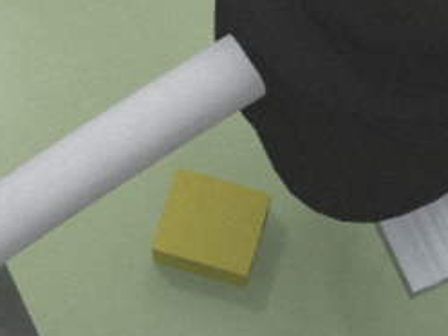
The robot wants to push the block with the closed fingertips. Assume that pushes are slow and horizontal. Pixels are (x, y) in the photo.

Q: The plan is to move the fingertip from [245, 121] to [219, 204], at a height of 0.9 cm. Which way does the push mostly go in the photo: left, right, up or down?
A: down

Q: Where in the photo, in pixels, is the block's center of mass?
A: [211, 228]

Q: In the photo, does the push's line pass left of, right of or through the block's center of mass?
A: Through it

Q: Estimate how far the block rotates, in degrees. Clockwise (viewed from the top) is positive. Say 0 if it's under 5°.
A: 0
